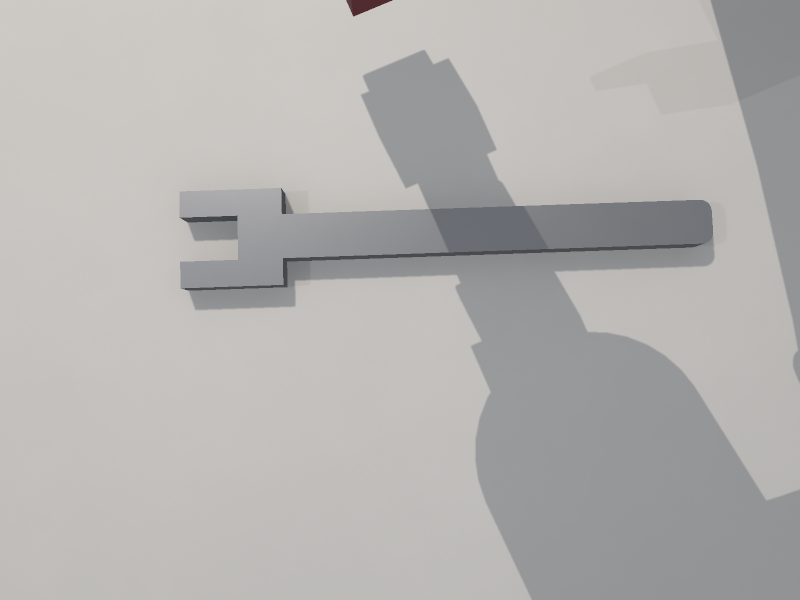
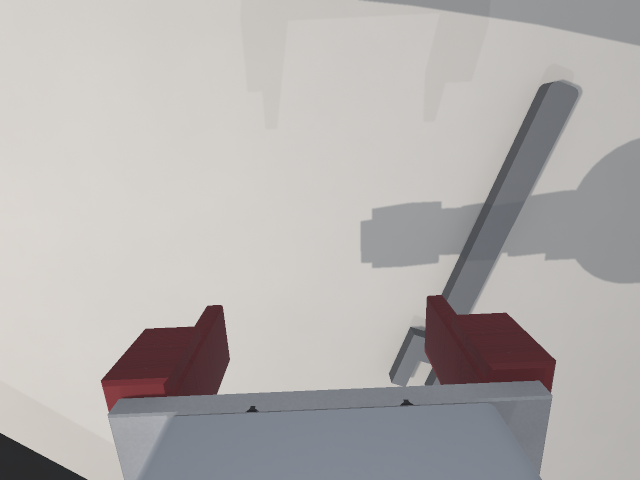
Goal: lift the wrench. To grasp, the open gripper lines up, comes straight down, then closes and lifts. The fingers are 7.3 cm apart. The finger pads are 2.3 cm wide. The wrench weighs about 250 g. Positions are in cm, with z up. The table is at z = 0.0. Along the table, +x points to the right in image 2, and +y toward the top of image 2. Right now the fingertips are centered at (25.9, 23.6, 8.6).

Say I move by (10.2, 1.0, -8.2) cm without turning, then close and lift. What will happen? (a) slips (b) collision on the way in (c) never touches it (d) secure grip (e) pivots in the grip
d

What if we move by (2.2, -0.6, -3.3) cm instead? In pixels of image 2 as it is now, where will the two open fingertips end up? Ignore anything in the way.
(292, 306) and (451, 299)

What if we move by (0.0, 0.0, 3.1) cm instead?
(201, 390) and (455, 379)
